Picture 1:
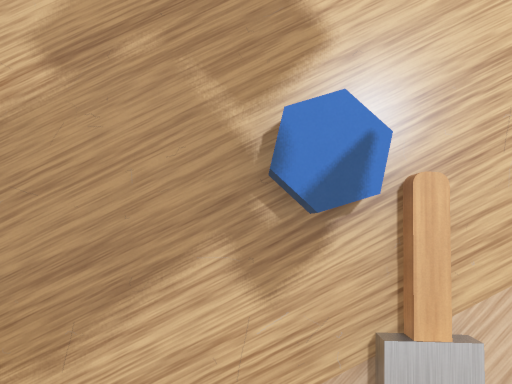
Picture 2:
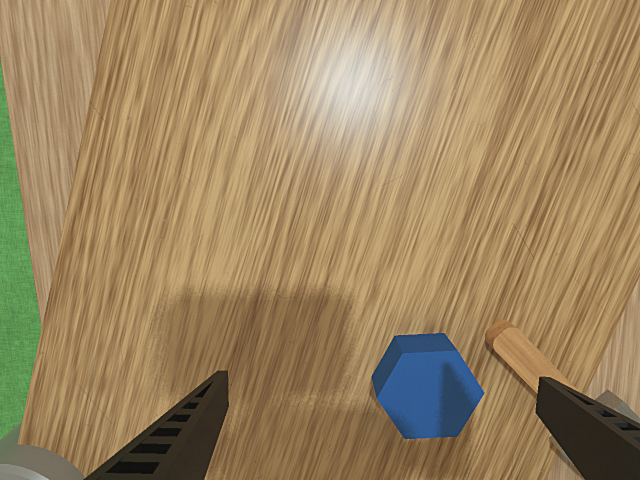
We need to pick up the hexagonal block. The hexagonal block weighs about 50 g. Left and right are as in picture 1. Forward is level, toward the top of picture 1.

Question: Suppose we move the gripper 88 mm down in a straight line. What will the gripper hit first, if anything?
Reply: Nothing
